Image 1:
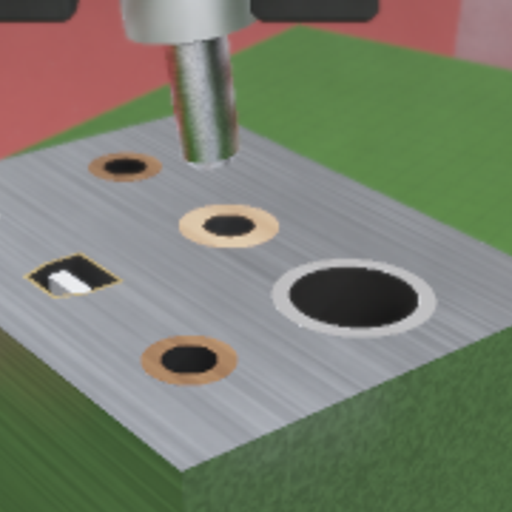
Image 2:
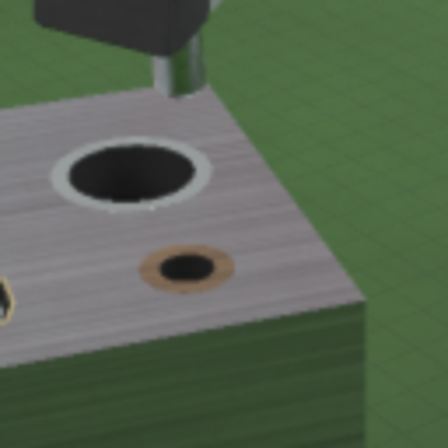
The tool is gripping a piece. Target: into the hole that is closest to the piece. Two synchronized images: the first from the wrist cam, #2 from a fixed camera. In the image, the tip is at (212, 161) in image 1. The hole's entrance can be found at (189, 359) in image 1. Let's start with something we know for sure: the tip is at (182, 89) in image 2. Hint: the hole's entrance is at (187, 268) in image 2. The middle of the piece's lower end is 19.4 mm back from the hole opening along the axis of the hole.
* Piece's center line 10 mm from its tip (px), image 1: (194, 36)
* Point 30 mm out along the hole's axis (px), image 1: (179, 31)
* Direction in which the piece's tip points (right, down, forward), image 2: [0.10, 0.88, 0.47]
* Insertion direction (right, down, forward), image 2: [0.02, 0.93, 0.36]
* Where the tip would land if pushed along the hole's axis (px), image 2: (187, 255)
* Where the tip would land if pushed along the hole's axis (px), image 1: (214, 355)

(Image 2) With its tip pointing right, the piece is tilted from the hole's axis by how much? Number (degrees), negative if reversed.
+5

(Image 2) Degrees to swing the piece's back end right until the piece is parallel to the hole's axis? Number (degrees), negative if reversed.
+5

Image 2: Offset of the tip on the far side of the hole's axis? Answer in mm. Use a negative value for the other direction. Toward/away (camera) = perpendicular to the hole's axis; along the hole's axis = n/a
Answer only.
+2.8
